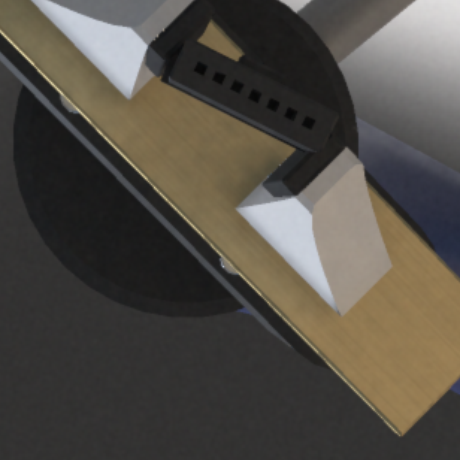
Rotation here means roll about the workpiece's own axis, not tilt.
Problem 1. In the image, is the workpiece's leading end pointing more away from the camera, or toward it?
Toward
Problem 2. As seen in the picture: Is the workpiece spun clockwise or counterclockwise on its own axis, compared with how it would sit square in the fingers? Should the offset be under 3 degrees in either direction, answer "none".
Counterclockwise
